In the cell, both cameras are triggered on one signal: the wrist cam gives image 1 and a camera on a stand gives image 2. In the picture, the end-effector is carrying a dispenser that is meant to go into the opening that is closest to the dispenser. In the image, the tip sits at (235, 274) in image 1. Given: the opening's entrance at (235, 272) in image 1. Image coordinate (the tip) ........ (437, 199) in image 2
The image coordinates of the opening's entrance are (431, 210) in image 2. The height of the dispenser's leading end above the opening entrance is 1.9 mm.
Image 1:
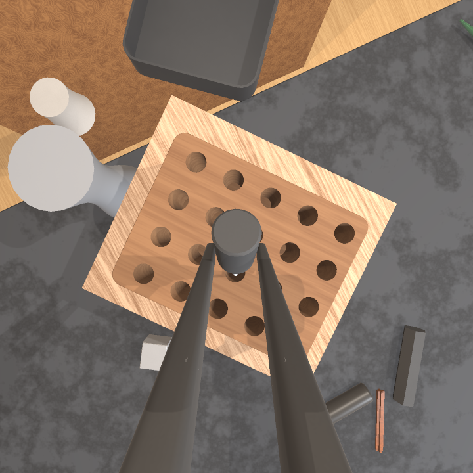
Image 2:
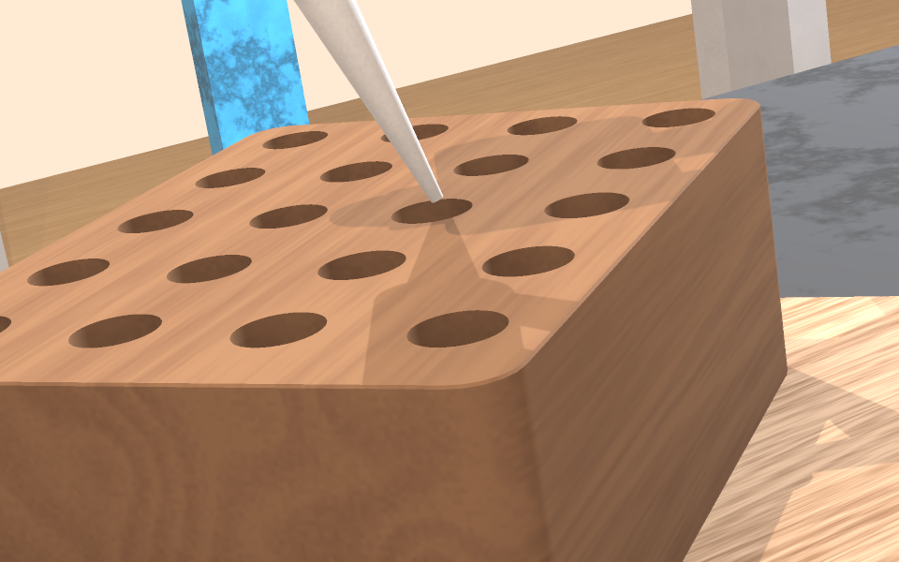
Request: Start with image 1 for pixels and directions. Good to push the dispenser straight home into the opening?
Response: No. Swing the dispenser's rear end 19 deg toward the bottom of the picture, pivoting on its tip. Shift the dispenser 1 mm toward the top of the picture. Then guide it straight in.
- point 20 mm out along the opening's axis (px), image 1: (235, 277)
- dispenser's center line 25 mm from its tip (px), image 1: (235, 267)
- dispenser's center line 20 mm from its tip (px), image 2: (381, 99)
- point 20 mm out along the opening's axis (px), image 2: (413, 98)
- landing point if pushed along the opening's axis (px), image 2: (439, 209)
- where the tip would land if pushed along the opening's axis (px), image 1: (235, 273)
